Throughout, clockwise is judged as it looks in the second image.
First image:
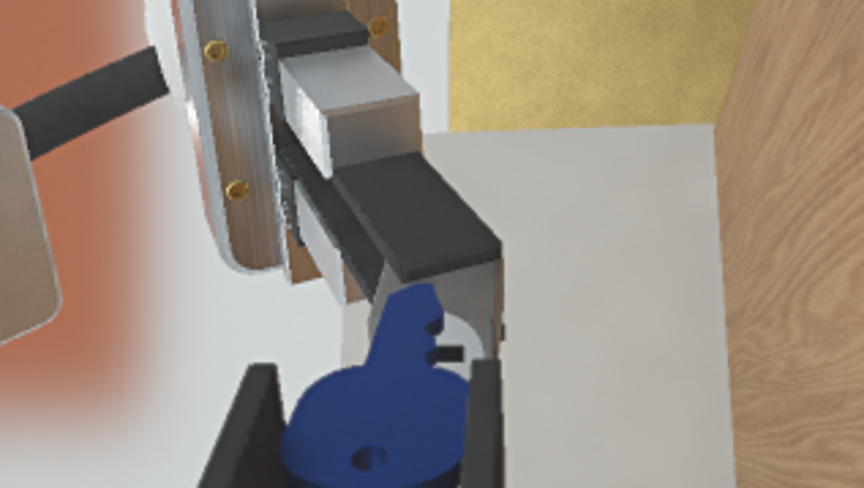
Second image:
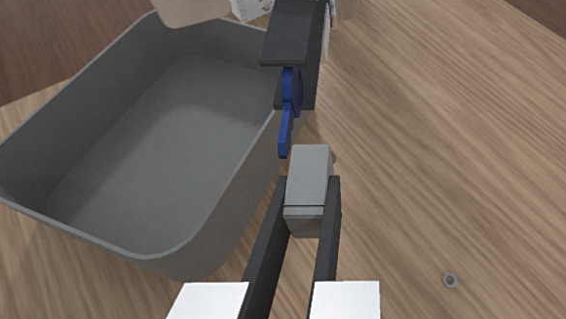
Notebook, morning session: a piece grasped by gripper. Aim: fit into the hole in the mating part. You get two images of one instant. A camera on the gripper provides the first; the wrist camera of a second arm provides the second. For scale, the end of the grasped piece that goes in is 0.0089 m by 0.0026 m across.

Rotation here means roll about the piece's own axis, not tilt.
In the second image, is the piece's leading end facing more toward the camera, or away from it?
Toward
